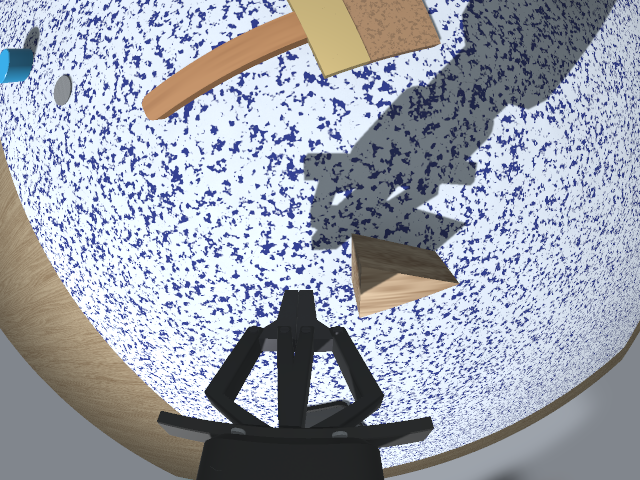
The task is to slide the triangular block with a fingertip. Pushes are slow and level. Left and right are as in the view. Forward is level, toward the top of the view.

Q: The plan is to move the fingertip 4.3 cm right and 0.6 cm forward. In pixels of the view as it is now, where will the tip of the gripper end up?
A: (371, 287)

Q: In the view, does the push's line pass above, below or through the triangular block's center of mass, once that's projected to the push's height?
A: Through it

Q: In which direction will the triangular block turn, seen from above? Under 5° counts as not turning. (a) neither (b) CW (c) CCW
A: a
